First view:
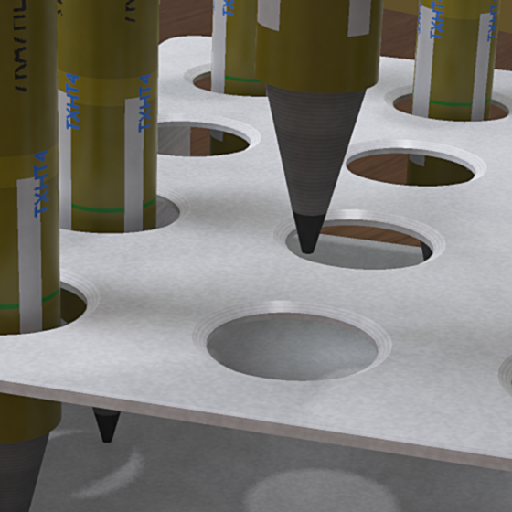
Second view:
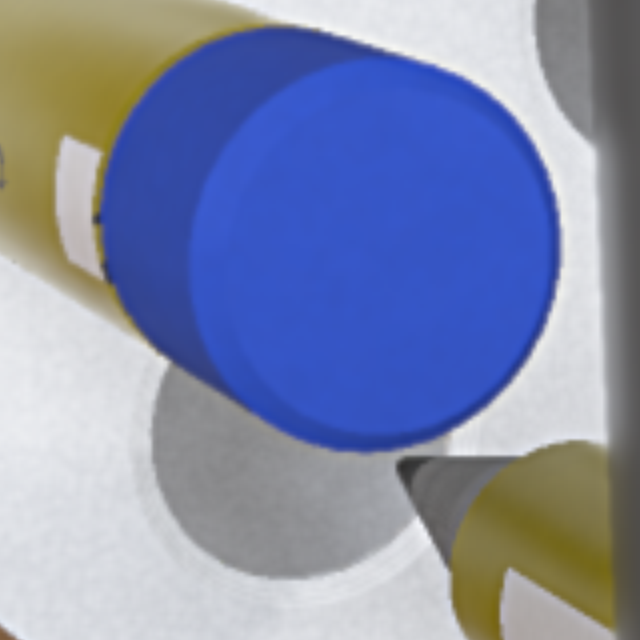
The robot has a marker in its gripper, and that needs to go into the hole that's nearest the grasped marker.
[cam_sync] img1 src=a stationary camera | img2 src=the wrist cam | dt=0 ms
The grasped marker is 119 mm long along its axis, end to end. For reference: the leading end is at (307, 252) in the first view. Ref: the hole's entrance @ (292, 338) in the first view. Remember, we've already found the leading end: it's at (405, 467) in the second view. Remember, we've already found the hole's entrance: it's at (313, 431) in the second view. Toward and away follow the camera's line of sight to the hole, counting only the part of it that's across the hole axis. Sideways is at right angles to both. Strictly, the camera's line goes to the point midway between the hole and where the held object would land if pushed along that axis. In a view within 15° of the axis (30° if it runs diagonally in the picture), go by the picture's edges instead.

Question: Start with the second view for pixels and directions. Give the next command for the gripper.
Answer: It's lined up and straight, so slide it straight in.
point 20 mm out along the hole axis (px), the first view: (299, 192)
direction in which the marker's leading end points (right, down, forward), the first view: [-0.06, 0.91, 0.40]
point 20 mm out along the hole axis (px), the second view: (433, 505)
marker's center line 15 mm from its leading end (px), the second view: (505, 526)
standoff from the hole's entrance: 11.7 mm
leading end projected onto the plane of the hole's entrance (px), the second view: (336, 425)
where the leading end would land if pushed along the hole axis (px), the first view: (303, 335)
